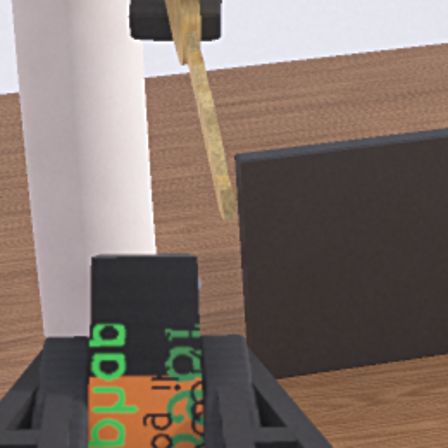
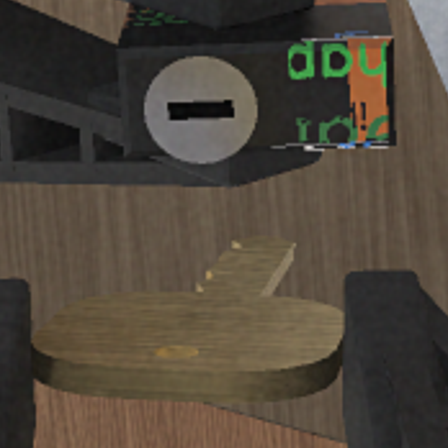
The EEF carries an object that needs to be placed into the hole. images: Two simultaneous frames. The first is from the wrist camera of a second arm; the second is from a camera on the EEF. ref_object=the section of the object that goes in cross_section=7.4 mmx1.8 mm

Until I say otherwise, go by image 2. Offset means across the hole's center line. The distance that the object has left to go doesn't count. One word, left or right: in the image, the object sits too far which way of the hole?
right
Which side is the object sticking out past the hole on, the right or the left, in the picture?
right
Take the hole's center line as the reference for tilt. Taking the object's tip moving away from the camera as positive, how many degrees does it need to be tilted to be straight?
-9°
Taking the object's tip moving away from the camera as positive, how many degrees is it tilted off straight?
9°
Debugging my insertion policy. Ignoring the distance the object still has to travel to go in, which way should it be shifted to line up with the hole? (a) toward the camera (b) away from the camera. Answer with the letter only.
a
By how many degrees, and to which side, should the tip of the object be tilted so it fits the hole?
9° to the left
